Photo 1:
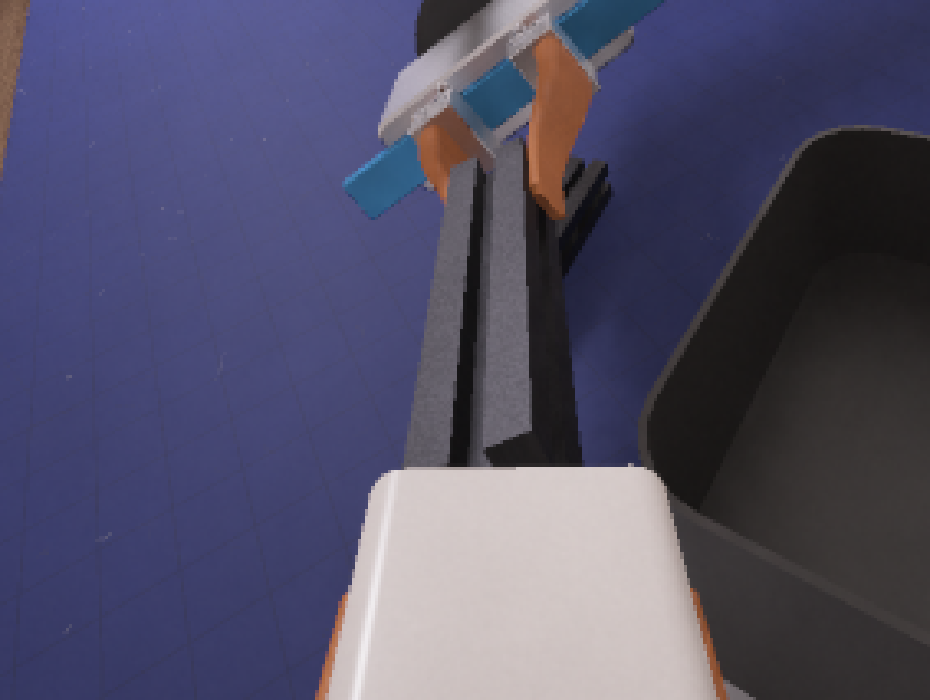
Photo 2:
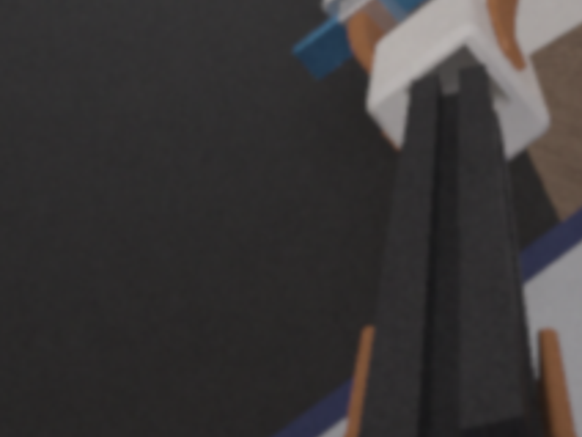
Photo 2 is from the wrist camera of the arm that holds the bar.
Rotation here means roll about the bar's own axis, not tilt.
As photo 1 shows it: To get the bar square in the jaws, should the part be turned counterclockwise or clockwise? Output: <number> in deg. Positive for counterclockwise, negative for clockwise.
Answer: 13
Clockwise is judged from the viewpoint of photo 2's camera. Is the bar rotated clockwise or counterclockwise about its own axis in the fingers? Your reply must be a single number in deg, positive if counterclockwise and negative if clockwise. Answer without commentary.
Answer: 13
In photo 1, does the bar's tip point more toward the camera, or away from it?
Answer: toward
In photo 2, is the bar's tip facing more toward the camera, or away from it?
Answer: away
